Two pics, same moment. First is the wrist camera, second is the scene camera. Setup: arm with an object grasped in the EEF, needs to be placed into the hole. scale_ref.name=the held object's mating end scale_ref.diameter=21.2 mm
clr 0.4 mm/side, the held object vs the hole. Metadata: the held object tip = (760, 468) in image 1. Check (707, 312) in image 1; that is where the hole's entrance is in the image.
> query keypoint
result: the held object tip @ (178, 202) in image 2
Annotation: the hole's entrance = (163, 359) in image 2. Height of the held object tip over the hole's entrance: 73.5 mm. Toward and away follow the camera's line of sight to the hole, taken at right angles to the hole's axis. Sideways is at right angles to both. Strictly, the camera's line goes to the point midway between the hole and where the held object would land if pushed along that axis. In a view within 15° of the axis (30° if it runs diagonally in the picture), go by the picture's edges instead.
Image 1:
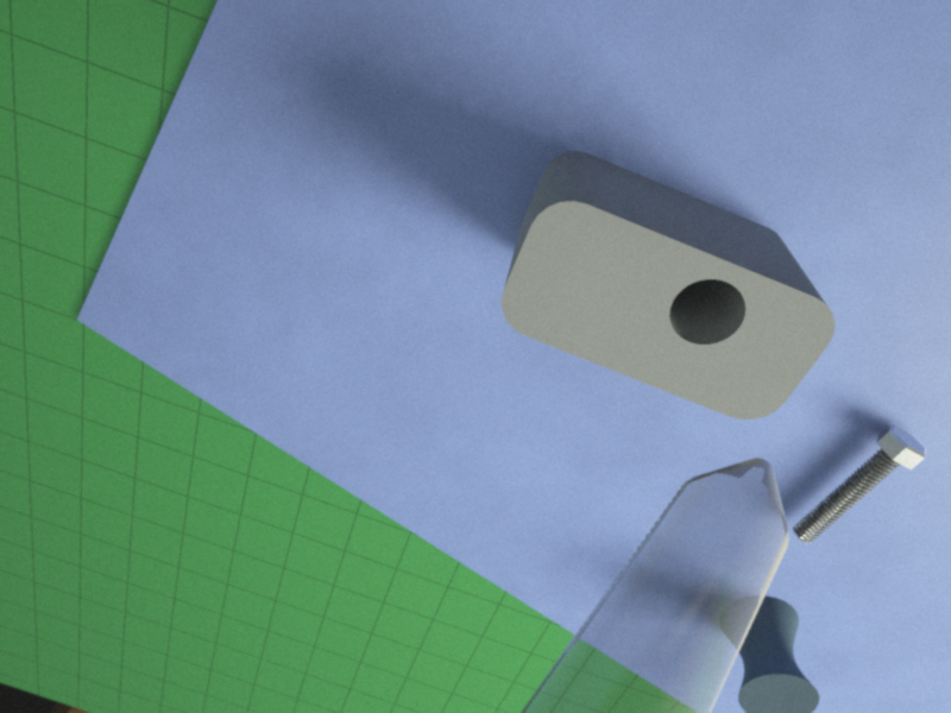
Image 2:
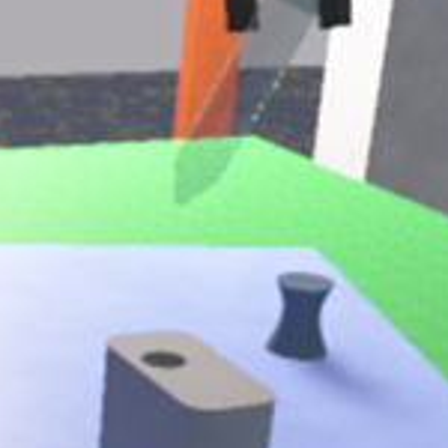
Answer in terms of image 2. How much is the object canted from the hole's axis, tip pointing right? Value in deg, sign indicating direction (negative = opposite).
-21
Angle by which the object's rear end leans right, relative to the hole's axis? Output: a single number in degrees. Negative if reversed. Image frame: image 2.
21
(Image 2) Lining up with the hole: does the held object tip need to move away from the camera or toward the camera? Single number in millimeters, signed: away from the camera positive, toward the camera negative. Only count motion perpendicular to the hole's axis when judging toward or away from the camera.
0
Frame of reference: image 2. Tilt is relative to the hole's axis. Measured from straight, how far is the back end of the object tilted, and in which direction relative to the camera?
19°, toward the camera
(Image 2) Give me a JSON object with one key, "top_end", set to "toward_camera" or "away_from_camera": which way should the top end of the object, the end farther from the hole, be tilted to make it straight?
{"top_end": "away_from_camera"}
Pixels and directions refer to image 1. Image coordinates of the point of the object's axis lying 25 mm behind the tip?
(718, 540)
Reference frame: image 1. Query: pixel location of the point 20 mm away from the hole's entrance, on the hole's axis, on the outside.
(717, 344)
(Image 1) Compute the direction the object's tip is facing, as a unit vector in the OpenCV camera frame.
[0.59, -0.41, 0.69]
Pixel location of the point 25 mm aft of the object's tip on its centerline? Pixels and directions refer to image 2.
(203, 157)
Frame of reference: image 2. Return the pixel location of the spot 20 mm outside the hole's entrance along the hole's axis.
(167, 318)
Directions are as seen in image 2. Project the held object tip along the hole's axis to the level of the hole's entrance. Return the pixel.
(163, 359)
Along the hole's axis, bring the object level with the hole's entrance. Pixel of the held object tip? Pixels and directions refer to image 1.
(708, 312)
